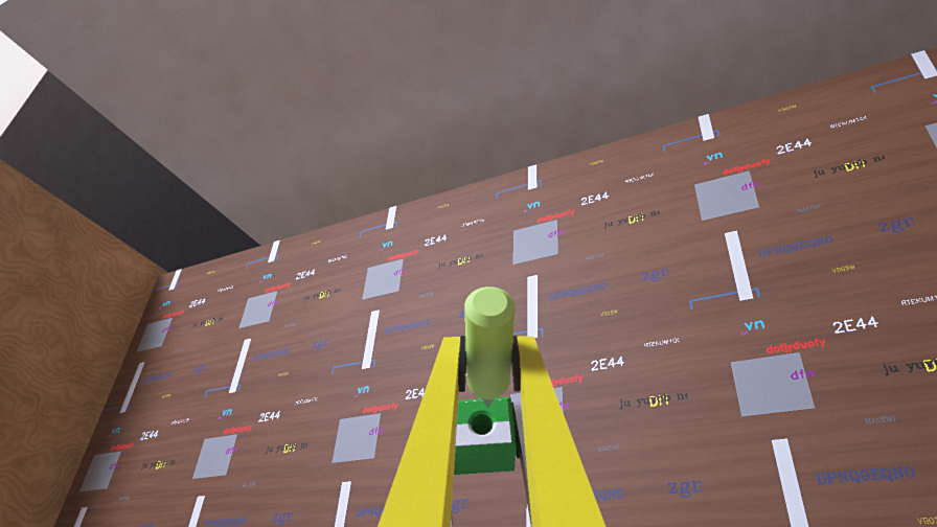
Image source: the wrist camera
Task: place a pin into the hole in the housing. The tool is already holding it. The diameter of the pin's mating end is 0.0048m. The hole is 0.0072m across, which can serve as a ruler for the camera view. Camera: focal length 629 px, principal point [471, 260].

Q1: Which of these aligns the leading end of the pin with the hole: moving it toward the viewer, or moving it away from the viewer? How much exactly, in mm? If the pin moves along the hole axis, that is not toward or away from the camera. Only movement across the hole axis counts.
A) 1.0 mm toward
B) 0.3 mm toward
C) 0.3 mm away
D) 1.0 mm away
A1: A

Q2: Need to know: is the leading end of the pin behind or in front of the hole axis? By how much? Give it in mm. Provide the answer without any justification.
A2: behind, 1.0 mm

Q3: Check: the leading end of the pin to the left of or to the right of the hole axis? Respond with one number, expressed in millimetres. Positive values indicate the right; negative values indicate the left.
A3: 2.0

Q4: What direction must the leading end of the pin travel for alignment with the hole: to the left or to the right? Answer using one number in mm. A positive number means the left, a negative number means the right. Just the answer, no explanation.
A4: 2.0

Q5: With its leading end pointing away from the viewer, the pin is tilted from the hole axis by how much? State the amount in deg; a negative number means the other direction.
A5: -1.2
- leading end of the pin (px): [488, 407]
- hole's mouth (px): [481, 423]
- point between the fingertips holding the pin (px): [488, 345]
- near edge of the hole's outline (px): [481, 433]
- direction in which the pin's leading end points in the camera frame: [0.01, 0.65, 0.76]
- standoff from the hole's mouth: 9.3 mm
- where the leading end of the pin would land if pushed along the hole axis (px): [488, 420]
